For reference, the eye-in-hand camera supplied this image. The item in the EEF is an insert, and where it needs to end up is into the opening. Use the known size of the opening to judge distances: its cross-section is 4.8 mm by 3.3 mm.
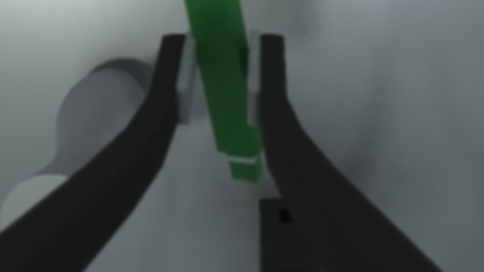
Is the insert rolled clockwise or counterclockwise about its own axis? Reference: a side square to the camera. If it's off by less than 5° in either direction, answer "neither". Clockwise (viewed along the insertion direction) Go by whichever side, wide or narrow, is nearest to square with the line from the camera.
Clockwise
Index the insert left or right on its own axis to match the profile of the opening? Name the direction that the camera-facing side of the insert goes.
Right
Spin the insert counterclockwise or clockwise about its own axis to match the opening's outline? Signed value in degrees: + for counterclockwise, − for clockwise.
23.7
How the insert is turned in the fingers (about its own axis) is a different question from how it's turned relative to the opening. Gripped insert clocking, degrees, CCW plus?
-20.3°
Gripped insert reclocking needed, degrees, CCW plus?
+20.3°
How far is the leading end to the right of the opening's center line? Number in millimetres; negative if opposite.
-7.6
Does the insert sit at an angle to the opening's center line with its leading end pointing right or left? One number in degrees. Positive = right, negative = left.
8.9
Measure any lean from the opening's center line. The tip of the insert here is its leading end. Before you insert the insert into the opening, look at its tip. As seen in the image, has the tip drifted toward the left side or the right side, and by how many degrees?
The right side, 8.9 degrees
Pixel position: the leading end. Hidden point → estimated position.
(247, 174)
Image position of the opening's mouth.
(293, 215)
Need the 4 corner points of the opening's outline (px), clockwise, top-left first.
(278, 209), (306, 208), (308, 222), (280, 223)
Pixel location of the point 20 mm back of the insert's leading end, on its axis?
(226, 71)
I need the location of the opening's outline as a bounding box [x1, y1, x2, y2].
[278, 208, 308, 223]
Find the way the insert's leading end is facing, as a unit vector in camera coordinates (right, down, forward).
[0.17, 0.91, 0.37]
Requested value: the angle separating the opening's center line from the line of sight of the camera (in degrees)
48.3
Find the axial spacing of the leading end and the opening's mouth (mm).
8.8
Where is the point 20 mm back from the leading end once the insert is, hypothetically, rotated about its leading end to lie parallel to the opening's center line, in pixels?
(246, 70)
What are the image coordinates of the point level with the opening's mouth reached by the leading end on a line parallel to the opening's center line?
(248, 217)
